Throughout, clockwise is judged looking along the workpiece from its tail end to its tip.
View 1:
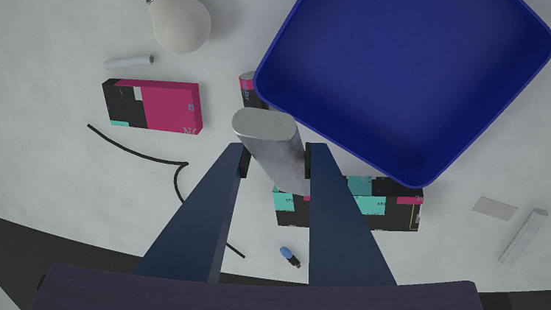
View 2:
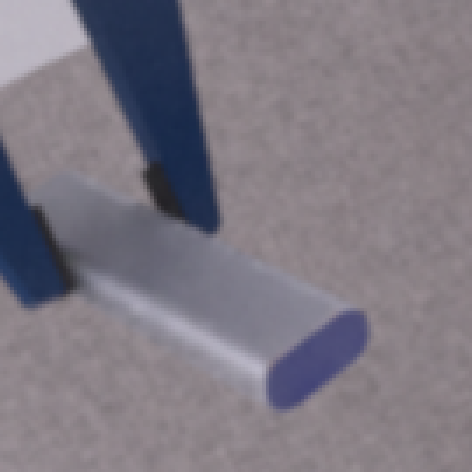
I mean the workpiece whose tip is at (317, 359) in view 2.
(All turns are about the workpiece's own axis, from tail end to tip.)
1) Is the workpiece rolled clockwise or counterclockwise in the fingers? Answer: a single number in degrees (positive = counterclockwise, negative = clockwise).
-12

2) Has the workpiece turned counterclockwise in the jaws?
No
